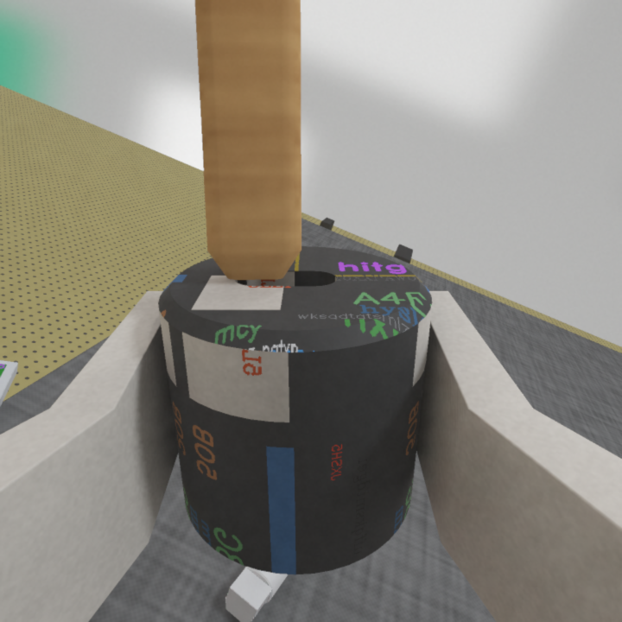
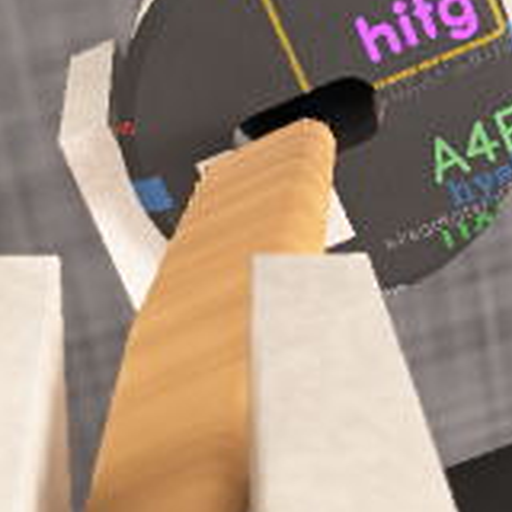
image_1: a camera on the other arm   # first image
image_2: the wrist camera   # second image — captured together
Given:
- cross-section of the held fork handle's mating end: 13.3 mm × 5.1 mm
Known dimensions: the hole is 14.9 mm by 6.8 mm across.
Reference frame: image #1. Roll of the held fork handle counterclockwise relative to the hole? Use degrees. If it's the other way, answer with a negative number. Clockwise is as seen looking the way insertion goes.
2

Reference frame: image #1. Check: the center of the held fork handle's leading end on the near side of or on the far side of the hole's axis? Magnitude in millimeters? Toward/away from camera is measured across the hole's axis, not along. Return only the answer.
0.6 mm to the near side

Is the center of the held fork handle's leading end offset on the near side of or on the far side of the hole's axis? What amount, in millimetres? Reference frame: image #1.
0.6 mm to the near side

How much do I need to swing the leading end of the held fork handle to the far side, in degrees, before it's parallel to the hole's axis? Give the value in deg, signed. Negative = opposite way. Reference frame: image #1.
9

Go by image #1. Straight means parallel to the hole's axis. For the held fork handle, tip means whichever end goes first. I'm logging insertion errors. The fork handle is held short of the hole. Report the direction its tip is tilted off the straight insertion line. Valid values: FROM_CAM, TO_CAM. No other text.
TO_CAM

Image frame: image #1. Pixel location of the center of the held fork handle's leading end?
x=255, y=277

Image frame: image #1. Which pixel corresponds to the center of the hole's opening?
x=285, y=278

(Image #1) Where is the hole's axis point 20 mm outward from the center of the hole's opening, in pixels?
x=282, y=132

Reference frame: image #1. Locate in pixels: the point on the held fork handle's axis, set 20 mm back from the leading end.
x=251, y=129

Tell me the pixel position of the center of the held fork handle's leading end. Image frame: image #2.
x=269, y=157

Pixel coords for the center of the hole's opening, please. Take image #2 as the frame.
x=307, y=129

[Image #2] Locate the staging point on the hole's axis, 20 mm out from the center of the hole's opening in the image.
x=313, y=204

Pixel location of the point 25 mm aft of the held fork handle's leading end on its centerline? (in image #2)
x=252, y=215

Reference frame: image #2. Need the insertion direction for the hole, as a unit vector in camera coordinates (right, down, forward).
[0.03, -0.41, 0.91]

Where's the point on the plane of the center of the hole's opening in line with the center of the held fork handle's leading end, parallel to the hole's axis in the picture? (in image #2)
x=269, y=155

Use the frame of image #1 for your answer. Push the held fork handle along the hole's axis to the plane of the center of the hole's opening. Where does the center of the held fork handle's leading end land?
x=255, y=280

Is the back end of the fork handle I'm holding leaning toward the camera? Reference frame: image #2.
Yes.
